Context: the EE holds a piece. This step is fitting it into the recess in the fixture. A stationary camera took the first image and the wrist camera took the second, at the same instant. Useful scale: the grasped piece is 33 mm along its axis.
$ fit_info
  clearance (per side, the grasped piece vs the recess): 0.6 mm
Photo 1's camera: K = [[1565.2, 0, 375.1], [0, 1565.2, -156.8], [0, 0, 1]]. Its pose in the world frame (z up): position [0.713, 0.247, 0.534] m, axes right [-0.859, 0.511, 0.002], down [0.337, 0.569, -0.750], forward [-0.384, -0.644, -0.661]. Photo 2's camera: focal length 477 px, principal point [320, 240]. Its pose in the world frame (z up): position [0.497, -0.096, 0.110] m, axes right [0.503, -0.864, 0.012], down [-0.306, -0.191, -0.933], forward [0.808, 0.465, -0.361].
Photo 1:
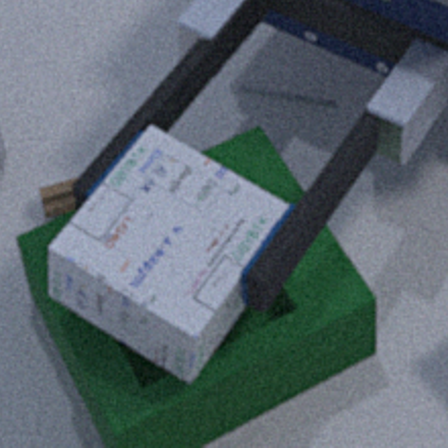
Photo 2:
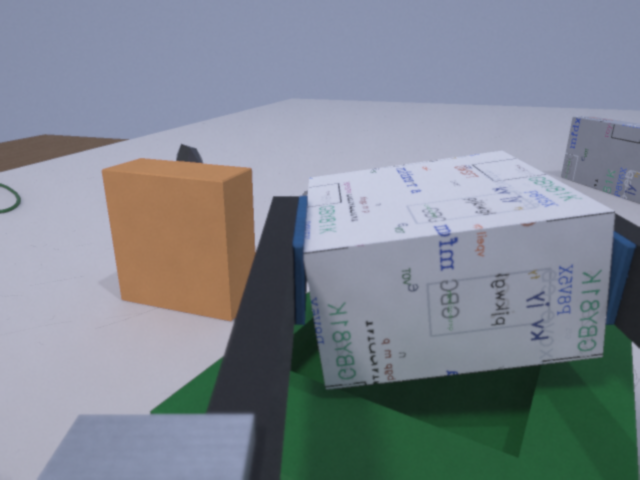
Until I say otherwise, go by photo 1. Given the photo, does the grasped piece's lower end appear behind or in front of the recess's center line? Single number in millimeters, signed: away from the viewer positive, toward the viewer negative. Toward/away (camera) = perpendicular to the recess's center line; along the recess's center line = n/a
-0.5
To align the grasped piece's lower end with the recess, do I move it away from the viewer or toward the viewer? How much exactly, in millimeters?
Away, 0.5 mm
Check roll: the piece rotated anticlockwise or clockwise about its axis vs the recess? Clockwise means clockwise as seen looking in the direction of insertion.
Anticlockwise
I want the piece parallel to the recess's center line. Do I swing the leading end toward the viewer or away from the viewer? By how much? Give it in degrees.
Toward, 6 deg
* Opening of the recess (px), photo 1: [184, 283]
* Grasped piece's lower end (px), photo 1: [168, 274]
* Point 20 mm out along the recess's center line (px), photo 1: [179, 251]
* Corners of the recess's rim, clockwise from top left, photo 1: [73, 257], [221, 188], [297, 308], [142, 388]
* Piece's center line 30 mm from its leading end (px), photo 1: [171, 231]
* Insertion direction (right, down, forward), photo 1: [0.00, 0.75, 0.66]
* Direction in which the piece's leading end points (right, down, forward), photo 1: [-0.14, 0.69, 0.71]
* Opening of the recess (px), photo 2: [419, 337]
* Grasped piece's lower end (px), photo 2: [432, 305]
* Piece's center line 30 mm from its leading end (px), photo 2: [425, 201]
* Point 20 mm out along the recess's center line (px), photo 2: [426, 271]
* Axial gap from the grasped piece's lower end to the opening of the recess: 7.9 mm
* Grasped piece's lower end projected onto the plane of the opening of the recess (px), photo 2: [429, 330]
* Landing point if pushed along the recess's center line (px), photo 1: [169, 286]
